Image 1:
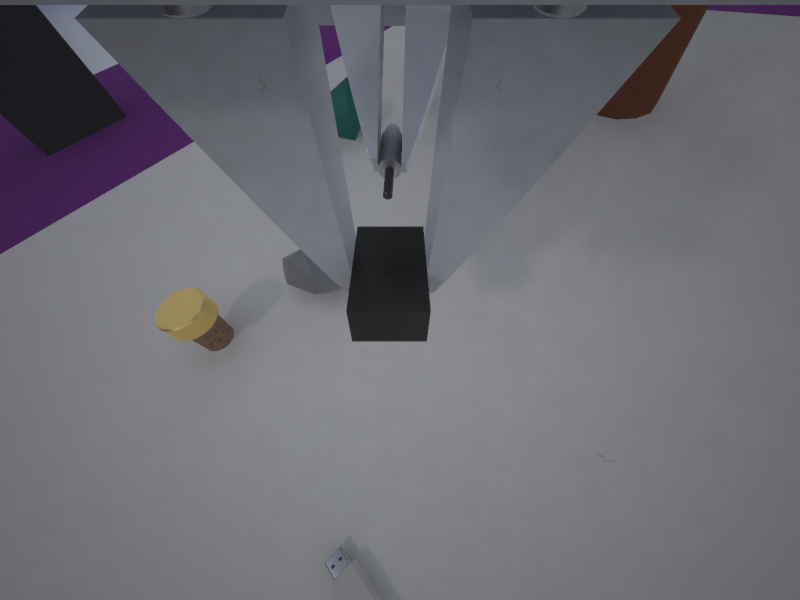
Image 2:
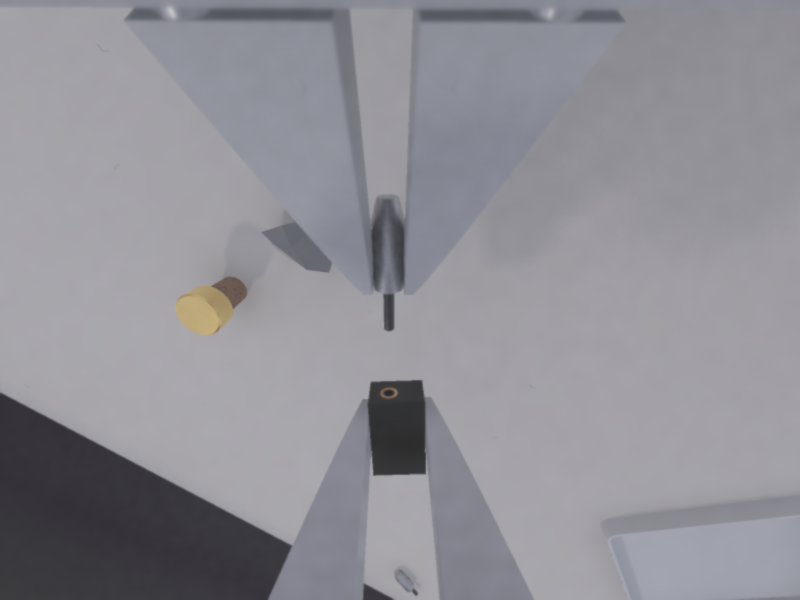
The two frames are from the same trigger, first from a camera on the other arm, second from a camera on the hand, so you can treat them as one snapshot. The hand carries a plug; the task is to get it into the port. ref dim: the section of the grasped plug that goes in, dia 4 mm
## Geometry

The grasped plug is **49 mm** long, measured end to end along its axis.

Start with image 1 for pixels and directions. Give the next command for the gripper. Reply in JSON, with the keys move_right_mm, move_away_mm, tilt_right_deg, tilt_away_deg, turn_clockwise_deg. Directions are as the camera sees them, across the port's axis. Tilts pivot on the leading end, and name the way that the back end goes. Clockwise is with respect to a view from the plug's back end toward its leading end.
{"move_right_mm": -1.4, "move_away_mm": -0.2, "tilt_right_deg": -2, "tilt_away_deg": 9, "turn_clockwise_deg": 0}
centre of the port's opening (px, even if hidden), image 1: (382, 239)
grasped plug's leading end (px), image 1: (387, 196)
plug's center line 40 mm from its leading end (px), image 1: (391, 140)
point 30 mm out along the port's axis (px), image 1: (384, 194)
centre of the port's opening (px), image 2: (388, 393)
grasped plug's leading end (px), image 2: (389, 329)
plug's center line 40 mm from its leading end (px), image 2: (387, 224)
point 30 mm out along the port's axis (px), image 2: (385, 326)
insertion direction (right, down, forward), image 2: [0.04, 0.94, 0.33]
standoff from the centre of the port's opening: 28.4 mm
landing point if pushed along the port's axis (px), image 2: (392, 392)
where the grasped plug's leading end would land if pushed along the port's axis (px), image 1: (386, 240)

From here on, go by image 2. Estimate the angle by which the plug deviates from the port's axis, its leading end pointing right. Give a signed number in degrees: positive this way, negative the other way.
-1.7
